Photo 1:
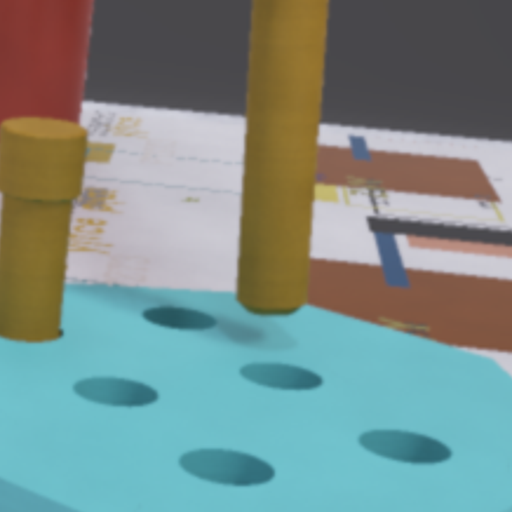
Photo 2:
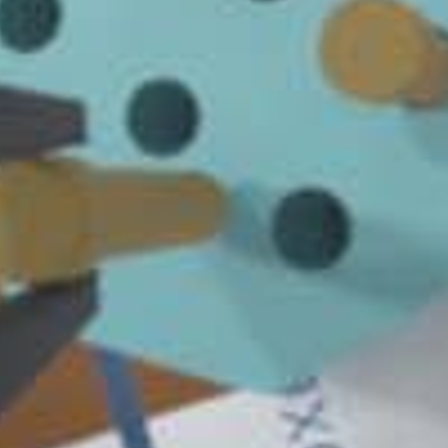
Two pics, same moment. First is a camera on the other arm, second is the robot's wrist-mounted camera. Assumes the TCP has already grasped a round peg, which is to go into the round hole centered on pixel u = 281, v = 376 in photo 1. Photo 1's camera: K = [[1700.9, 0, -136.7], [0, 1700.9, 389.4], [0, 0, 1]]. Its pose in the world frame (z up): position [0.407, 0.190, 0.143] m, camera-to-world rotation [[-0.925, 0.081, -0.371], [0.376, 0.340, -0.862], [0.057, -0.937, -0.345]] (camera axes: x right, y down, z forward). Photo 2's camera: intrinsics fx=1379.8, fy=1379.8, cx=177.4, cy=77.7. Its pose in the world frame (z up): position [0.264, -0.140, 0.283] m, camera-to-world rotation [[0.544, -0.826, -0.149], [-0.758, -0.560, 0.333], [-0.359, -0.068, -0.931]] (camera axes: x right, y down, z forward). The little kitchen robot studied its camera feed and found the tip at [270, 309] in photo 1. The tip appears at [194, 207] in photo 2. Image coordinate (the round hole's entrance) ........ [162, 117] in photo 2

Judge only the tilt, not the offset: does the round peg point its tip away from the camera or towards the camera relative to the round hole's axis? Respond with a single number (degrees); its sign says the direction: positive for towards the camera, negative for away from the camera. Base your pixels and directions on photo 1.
1
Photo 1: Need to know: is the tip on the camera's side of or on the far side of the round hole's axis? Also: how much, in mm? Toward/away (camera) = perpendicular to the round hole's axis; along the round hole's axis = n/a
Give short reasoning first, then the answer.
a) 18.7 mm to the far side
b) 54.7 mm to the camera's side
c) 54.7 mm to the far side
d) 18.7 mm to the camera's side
Photo 1: tip at [270, 309], round hole at [281, 376]
Photo 2: tip at [194, 207], round hole at [162, 117]
Let g be the gap along the axis, d the offset away from photo 1's camera, and s the offset to the right in photo 1
s ≈ -3.8 mm
In photo 1 it looks 12.5 mm out along the axis: 0.95 g + 0.31 d = 12.5
In photo 2 it looks 15.5 mm across the axis (down is positive): 0.91 d + 0.4 s = 15.5
Solving: g = 7.1 mm, d = 18.7 mm
So: a
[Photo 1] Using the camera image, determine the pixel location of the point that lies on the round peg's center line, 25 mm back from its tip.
[278, 183]
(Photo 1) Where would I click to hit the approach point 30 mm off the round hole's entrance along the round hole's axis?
[304, 219]
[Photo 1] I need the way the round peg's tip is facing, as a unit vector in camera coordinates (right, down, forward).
[0.01, 0.95, 0.31]
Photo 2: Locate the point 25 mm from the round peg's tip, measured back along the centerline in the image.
[153, 210]
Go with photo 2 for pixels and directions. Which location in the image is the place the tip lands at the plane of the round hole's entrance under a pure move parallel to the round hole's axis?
[207, 206]
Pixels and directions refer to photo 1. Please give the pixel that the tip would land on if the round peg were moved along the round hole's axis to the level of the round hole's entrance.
[265, 343]
